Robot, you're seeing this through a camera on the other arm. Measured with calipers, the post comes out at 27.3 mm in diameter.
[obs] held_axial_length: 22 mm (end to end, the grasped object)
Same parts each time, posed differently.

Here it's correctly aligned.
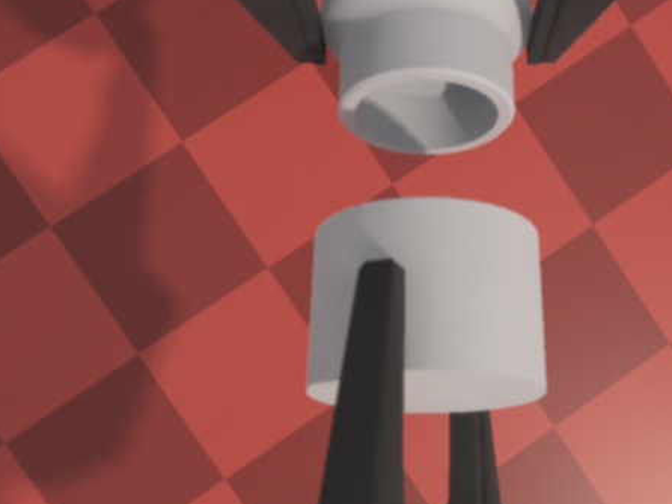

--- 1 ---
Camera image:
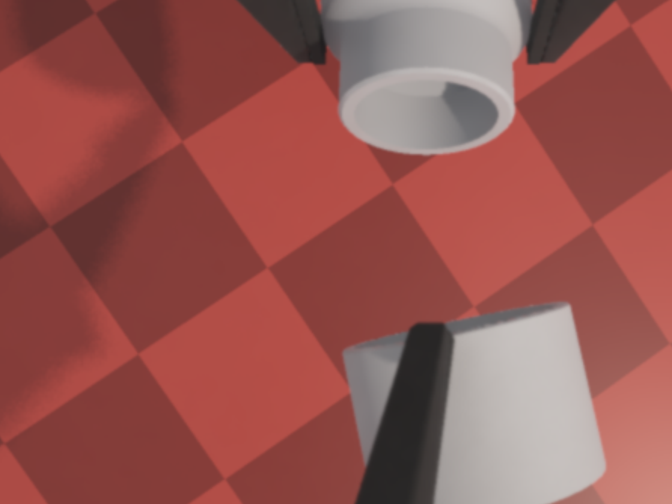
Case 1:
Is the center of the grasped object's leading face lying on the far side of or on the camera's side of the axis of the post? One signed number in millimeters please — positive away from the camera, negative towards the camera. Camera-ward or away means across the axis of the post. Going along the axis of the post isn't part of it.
0

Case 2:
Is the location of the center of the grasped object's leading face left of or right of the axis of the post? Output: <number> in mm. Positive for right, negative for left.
4

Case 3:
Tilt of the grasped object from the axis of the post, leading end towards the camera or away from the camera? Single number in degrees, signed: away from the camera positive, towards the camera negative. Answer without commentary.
-17
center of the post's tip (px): (426, 117)

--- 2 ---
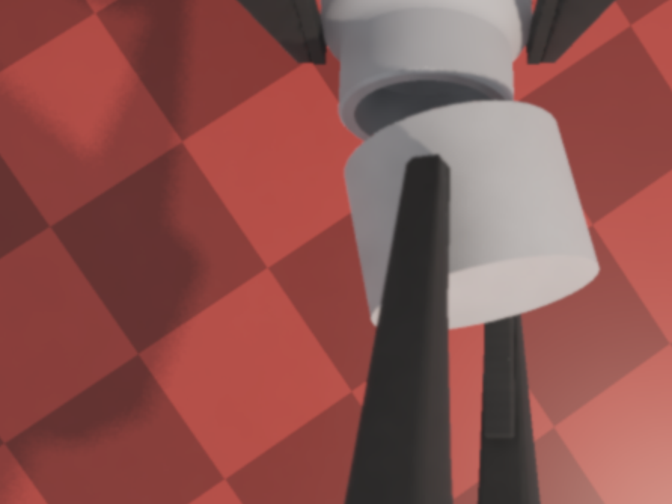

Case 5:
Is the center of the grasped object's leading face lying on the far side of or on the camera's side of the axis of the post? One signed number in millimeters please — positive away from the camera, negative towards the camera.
-2

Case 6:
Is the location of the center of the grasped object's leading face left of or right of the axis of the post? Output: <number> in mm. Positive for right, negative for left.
4

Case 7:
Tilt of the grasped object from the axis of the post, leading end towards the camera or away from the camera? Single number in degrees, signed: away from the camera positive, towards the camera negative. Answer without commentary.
-2
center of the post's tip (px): (426, 117)

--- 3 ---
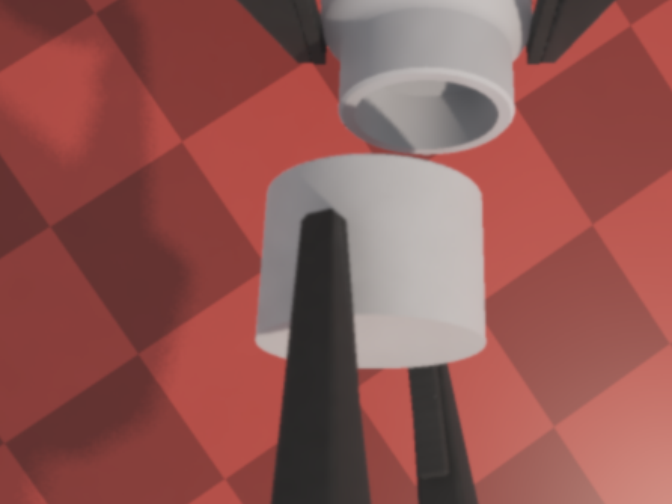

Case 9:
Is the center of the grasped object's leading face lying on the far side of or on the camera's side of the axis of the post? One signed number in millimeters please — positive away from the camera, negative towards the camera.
3

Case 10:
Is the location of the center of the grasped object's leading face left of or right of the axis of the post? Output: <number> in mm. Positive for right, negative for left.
-8

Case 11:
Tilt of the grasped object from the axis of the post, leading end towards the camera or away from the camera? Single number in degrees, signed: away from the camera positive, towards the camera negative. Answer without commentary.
0
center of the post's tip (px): (426, 117)

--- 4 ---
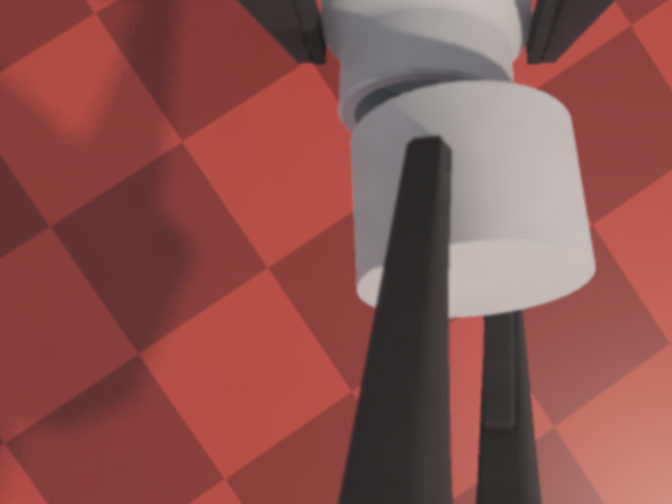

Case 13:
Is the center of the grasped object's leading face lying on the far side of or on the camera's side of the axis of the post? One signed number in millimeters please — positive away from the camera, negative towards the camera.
-5

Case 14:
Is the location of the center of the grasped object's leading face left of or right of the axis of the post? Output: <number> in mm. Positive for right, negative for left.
5

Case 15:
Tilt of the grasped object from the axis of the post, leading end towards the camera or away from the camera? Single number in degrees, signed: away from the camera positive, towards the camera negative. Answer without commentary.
1
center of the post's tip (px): (426, 117)

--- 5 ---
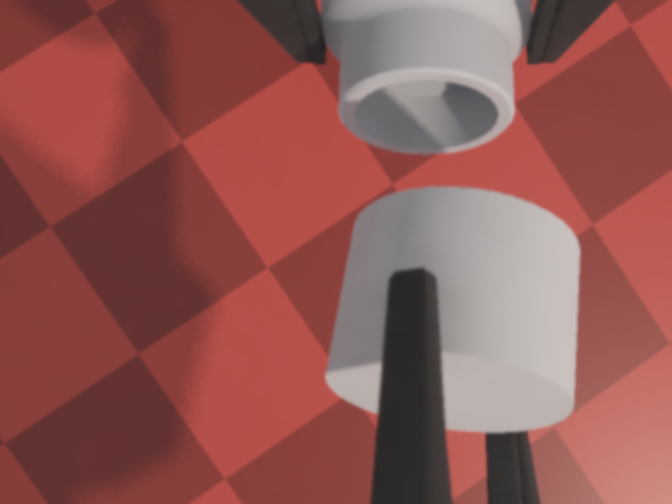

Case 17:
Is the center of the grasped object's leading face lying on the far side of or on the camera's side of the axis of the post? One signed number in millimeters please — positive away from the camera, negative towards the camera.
-1

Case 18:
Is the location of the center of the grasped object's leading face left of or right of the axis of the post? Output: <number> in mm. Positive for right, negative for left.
6

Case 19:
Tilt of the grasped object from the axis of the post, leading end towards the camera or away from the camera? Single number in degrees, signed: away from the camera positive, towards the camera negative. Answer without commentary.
7
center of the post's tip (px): (426, 117)

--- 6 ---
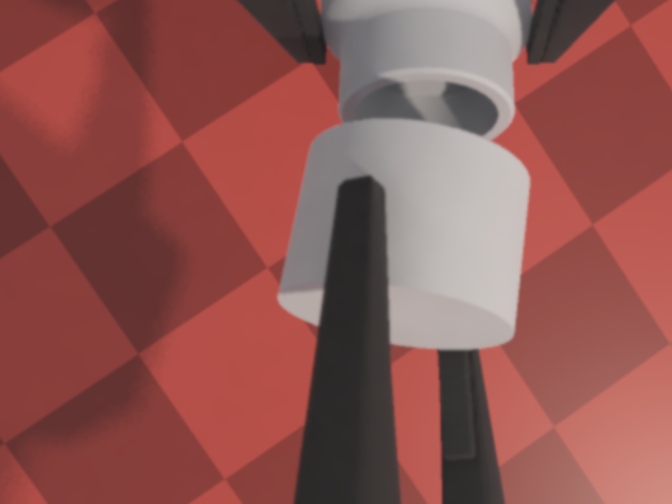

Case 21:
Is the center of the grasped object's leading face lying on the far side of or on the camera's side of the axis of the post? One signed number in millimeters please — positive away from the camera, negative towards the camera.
-4

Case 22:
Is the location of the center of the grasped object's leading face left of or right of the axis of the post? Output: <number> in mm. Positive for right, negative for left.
-1

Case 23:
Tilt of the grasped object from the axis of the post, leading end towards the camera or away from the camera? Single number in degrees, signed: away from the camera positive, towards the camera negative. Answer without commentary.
-1
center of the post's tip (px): (426, 117)

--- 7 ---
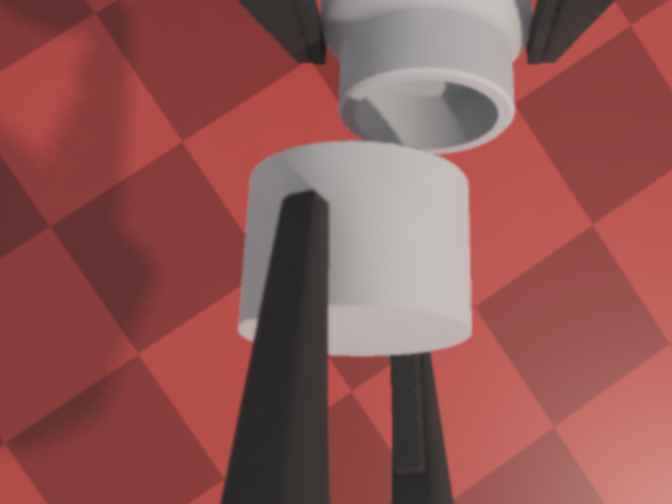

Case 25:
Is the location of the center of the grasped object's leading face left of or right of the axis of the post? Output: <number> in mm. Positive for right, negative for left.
-10

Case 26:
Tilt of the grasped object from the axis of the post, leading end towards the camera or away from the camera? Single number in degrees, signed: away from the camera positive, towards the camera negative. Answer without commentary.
-2
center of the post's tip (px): (426, 117)
